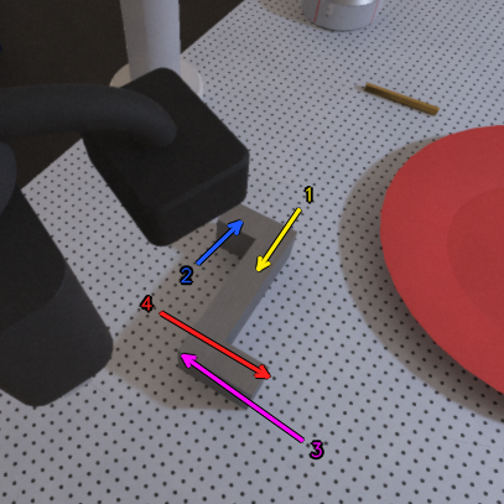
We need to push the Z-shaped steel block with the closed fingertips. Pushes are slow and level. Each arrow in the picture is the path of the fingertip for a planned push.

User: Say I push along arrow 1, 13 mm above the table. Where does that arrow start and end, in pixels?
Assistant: From (299, 209) to (258, 268)

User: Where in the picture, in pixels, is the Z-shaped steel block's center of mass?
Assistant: (239, 298)

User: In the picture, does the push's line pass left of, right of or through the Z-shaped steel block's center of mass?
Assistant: Through it

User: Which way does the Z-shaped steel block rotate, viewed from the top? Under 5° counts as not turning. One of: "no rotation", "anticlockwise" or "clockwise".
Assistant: no rotation
